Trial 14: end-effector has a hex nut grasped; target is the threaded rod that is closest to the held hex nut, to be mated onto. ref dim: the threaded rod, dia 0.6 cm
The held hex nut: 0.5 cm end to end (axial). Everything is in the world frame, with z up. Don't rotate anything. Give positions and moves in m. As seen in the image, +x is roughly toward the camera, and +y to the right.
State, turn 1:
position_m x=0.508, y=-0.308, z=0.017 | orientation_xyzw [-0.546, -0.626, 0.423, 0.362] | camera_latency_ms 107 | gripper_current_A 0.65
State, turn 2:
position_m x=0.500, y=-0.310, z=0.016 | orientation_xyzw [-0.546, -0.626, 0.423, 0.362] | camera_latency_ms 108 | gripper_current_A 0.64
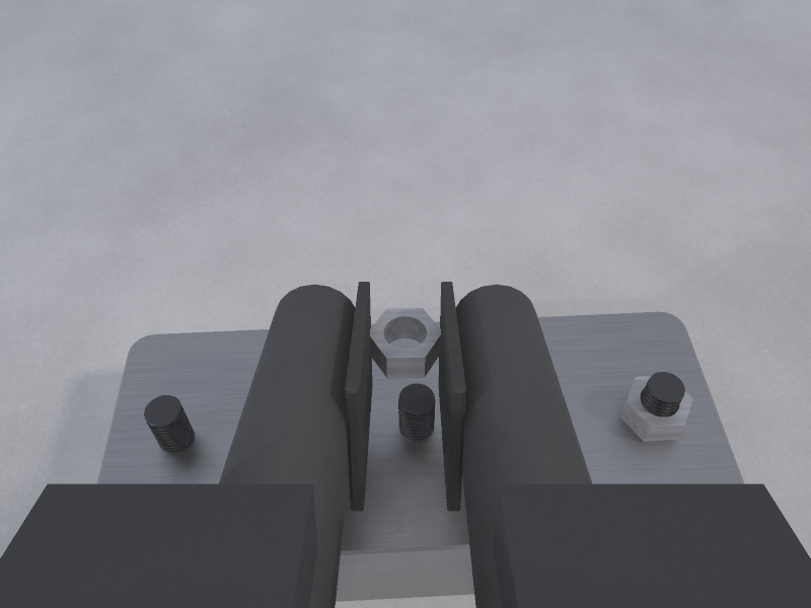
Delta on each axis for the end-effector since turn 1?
x=-0.008, y=-0.002, z=-0.001
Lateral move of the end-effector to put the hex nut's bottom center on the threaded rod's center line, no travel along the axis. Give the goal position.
x=0.503, y=-0.308, z=0.016
